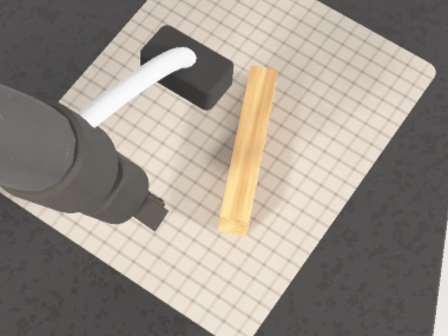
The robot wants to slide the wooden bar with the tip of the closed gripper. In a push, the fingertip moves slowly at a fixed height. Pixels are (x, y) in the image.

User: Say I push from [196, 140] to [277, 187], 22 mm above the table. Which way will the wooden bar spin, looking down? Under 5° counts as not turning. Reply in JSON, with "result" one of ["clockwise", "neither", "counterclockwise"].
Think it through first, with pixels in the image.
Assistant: In the image, it goes mostly right.
The center of mass is at [248, 148]. Projected to the push's height, it's at [249, 144].
The push's line passes below the center of mass.
Pushing right, below the center of mass, turns it counterclockwise.
Answer: {"result": "counterclockwise"}
